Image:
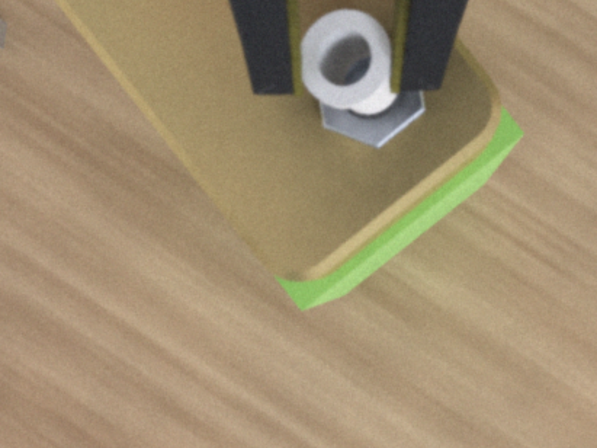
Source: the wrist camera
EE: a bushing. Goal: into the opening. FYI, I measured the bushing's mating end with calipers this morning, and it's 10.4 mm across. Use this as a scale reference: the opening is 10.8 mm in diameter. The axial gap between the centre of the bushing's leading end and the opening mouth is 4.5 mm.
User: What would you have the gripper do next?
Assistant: Tilt the bushing's rear end 9 degrees right, pivoting on its tip. Then push it straight in.
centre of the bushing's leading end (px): (368,82)
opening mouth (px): (369,88)
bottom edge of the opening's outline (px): (369,120)
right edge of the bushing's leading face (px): (399,80)
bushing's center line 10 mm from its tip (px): (356,69)
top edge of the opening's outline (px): (369,55)
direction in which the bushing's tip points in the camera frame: [0.24, -0.06, 0.97]
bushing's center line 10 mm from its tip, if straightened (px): (365,69)
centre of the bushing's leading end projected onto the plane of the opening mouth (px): (370,87)
